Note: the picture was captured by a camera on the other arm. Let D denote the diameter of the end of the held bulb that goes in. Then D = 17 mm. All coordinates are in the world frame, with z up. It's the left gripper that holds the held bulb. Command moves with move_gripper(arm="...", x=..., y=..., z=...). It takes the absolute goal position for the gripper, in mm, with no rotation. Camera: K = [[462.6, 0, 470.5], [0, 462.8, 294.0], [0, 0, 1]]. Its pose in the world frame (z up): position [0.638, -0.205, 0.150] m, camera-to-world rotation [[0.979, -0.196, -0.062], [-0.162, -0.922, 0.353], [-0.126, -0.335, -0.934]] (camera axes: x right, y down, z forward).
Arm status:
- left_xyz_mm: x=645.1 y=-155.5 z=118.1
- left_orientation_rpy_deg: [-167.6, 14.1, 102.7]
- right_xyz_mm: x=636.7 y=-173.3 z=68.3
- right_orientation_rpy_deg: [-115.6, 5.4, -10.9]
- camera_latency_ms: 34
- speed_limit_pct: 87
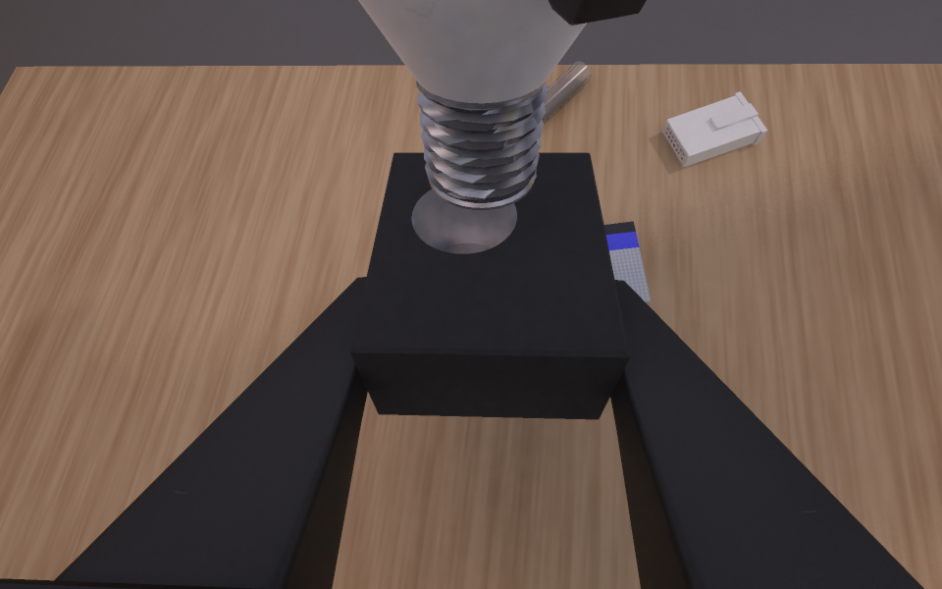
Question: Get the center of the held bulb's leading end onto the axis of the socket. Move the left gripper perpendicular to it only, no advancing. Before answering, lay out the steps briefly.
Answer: Now at x=645.1 y=-155.5 z=118.1
Move by x=-2.6 y=3.4 z=-0.6
x: 645.1 - 2.6 = 642.5
y: -155.5 + 3.4 = -152.1
z: 118.1 - 0.6 = 117.5
Final answer: move_gripper(arm="left", x=642.5, y=-152.1, z=117.5)
